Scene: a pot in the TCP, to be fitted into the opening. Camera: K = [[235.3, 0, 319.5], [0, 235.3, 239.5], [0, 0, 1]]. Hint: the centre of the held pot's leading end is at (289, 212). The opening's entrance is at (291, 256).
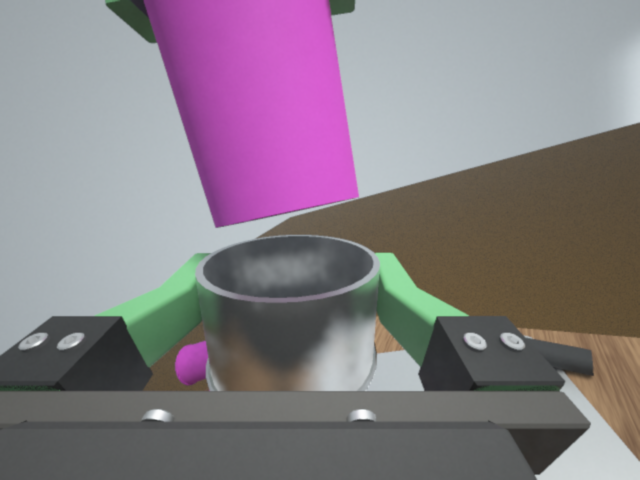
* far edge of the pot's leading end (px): (291, 212)
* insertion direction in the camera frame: [0.00, 0.96, 0.28]
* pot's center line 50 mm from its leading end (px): (253, 58)
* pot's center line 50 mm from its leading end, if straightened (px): (283, 39)
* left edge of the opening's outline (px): (207, 260)
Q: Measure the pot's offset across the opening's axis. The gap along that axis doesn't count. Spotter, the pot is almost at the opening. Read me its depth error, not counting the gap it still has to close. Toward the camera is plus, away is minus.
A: -3 mm
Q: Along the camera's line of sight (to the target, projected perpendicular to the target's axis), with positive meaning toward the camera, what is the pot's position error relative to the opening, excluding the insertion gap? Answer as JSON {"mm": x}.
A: {"mm": -3}
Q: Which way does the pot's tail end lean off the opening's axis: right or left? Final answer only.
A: left
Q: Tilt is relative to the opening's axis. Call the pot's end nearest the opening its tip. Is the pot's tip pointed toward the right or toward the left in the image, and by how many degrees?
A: Toward the right, 11.0°
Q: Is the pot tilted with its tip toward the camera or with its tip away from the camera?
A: It's tilted 9.9° with its tip toward the camera.
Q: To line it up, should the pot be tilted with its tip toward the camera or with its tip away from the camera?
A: Tilt it 9.9° with its tip away from the camera.
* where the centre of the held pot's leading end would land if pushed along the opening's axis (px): (291, 254)
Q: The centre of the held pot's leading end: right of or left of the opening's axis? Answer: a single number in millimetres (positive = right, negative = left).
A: 0
